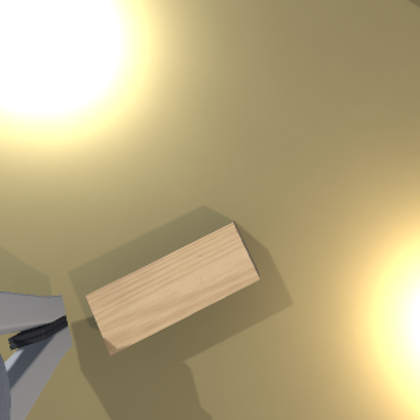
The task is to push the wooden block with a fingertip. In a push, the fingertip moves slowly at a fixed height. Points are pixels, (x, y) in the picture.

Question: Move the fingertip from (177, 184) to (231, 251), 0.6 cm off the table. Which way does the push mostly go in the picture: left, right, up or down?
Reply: down

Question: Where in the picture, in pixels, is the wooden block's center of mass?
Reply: (177, 283)

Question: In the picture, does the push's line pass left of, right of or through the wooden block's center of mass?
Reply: Right of it

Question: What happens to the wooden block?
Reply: It slides, and turns clockwise by about 35° (seen from above).
